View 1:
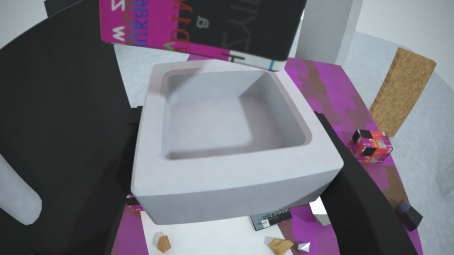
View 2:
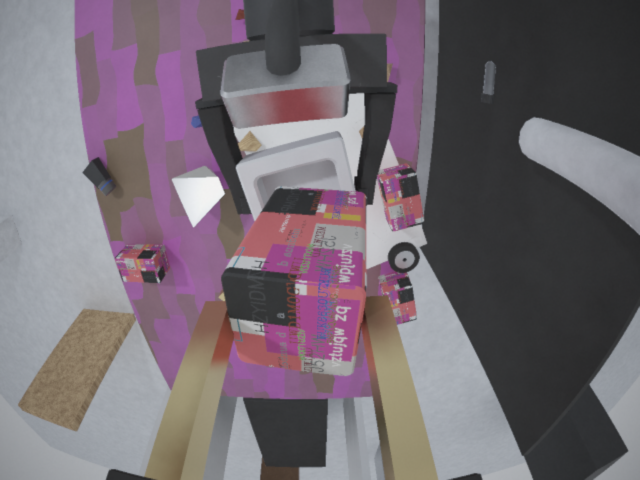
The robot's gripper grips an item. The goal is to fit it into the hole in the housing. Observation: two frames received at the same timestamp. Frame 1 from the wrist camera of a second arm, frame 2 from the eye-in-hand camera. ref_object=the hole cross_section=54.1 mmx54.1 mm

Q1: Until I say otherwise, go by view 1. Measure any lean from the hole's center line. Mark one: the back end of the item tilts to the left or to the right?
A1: right
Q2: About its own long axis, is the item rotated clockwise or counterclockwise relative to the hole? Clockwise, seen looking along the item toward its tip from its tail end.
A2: clockwise
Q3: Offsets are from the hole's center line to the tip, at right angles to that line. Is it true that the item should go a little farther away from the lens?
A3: No
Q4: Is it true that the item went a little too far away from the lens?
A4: Yes
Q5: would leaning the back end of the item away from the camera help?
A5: no
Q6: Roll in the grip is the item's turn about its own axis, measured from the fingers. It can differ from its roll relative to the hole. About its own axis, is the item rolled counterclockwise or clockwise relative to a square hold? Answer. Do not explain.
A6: clockwise
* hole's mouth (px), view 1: (227, 99)
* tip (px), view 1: (203, 27)
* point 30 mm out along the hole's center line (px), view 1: (230, 31)
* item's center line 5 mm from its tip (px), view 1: (205, 14)
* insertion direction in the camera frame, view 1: [-0.04, 0.71, 0.70]
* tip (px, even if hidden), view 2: (319, 228)
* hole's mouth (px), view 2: (303, 205)
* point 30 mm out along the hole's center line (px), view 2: (302, 224)
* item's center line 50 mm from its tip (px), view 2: (305, 280)
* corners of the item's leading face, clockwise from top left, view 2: (276, 186), (365, 193), (357, 266), (279, 259)
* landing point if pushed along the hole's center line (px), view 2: (318, 209)
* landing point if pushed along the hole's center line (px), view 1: (204, 94)
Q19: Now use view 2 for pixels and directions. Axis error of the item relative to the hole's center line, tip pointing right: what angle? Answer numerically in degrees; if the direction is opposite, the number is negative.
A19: 8
